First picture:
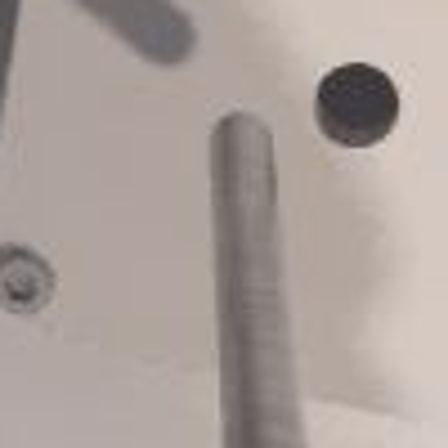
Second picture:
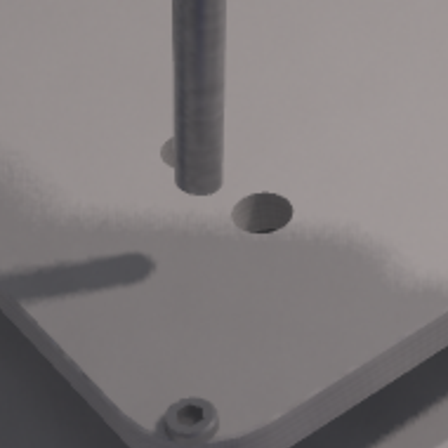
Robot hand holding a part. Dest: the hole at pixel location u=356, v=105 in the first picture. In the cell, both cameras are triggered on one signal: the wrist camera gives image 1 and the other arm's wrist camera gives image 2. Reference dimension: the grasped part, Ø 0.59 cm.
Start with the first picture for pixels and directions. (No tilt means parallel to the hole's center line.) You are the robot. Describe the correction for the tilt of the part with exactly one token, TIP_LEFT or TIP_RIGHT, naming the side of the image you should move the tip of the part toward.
TIP_RIGHT
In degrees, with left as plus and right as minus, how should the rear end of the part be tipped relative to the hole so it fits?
+7.4°
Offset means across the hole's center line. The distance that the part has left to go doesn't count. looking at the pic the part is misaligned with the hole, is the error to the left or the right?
to the left
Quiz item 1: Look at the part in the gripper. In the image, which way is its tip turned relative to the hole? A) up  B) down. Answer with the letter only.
A
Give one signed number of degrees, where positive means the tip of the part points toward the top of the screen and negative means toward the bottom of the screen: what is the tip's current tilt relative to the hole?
5.7
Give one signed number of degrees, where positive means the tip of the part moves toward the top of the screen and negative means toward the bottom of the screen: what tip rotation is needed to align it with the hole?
-5.7
